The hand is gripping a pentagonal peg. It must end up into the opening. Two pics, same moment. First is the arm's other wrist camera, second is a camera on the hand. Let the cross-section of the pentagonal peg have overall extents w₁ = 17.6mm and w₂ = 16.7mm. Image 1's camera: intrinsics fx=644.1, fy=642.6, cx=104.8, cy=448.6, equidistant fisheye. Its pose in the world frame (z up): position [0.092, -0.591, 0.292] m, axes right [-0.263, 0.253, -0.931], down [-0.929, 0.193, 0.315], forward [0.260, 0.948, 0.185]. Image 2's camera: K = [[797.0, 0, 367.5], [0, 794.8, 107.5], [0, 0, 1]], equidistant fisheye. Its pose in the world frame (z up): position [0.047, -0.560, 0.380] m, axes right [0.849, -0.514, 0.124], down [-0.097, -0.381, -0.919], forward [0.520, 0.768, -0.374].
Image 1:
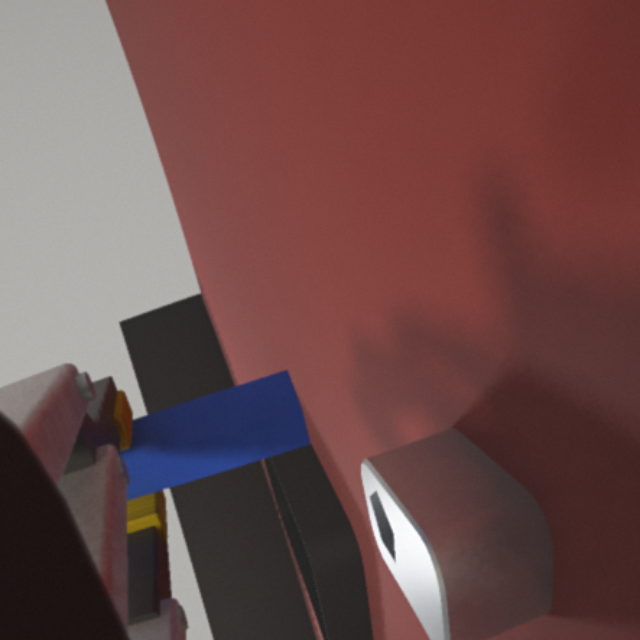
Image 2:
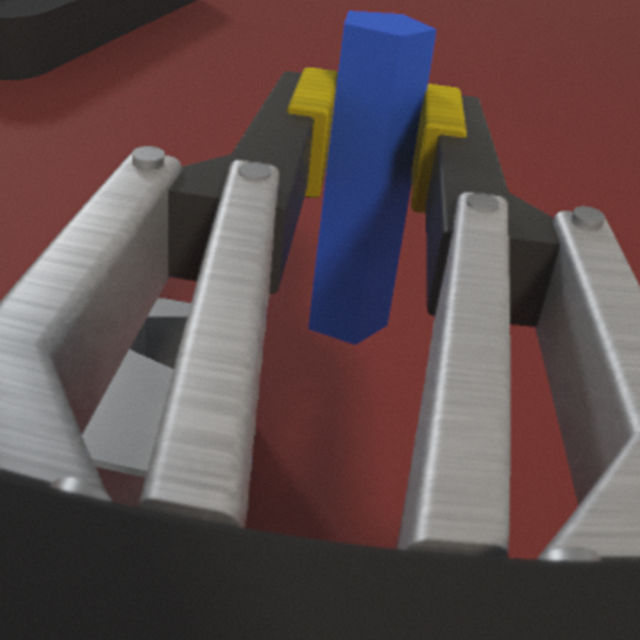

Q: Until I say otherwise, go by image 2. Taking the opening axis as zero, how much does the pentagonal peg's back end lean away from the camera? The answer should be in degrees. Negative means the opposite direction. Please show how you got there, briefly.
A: Leading end at x=345, y=319
50 mm back along its center line: x=375, y=103
If it were straight, that would be at x=374, y=107
The difference has a component of 4.6 px farther from the camera
At about 2.07 px/mm, that's 4.6 / 2.07 = 2.2 mm
Its back end leans asin(2.2 / 50) = 3° that way, so its leading end points closer to the camera
Final answer: +3
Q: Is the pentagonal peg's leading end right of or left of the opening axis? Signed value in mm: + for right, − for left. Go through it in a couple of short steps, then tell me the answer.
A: Leading end at x=345, y=319, opening at x=172, y=339
Gap along the axis ≈ 13.7 mm
Pushed straight in, it lands at x=338, y=366
Its miss has a component of 167.7 px right
Scale that way ≈ 4.41 px/mm
Offset = 167.7 / 4.41 = 38.0 mm
Final answer: +38.0
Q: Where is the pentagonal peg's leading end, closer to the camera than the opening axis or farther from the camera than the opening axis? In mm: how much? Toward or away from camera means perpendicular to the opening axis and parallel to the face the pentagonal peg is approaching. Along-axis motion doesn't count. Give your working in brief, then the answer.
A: Image 2: leading end at x=345, y=319, opening at x=172, y=339
Image 1: leading end at x=298, y=406, opening at x=383, y=525
Let g be the gap along the axis, d the offset away from image 2's camera, and s the offset to the right in image 2
s ≈ 38.0 mm
In image 2 it looks 3.9 mm out along the axis: 0.77 g + 0.63 d - 0.08 s = 3.9
In image 1 it looks 9.5 mm out along the axis: 0.98 g + 0.17 d - 0.08 s = 9.5
Solving: g = 13.8 mm, d = -5.9 mm
Final answer: 5.9 mm closer
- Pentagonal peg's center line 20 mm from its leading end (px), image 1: x=216, y=432
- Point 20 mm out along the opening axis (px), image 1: x=310, y=550
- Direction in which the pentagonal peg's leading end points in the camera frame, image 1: [0.93, -0.30, -0.23]
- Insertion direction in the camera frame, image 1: [0.93, -0.31, -0.18]
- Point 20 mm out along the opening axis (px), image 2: x=172, y=268
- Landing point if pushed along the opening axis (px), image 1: x=353, y=387
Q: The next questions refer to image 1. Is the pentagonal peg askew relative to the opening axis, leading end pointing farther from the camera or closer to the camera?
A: Closer
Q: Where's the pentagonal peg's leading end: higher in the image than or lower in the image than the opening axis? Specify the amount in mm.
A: 33.9 mm higher
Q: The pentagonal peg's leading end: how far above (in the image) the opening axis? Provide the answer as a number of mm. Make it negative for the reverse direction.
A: +33.9
